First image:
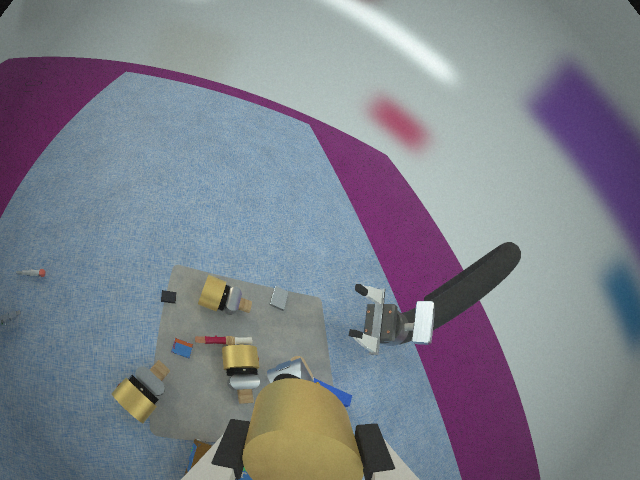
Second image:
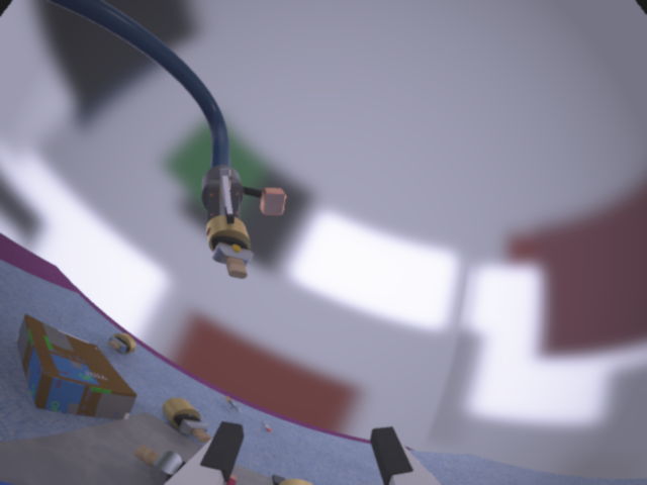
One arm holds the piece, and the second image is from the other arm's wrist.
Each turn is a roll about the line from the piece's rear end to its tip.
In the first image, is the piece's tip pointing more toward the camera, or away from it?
away

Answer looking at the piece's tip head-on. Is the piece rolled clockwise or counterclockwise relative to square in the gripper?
clockwise
